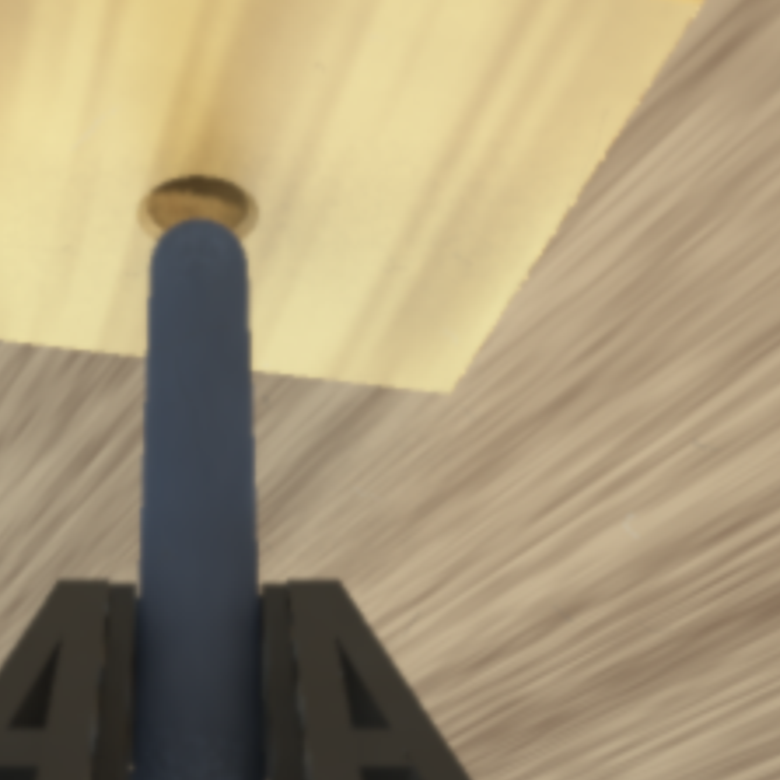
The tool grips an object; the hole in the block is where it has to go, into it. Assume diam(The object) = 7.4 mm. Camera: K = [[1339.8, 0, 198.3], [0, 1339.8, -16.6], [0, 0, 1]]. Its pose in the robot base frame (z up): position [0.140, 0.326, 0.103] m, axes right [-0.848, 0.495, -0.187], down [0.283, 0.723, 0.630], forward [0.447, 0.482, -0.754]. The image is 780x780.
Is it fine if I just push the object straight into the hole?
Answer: Yes. It's lined up and straight, so push it straight in.
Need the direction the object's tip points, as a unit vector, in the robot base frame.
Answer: [0.14, -0.13, -0.98]
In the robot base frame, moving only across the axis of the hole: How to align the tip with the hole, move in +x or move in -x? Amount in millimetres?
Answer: 0.1 mm +x
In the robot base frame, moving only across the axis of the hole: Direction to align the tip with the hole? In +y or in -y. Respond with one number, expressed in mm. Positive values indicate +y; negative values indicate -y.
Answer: 0.0
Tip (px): [198, 229]
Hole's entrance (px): [198, 214]
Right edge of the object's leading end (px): [221, 229]
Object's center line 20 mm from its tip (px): [198, 476]
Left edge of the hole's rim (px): [146, 214]
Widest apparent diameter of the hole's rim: 103 px
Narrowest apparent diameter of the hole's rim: 64 px
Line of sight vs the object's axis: 53°
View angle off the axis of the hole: 52°
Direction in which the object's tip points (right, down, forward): [0.00, -0.67, 0.74]
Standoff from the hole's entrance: 1.4 mm
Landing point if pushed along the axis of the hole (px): [198, 214]
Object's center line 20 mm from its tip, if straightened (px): [198, 476]
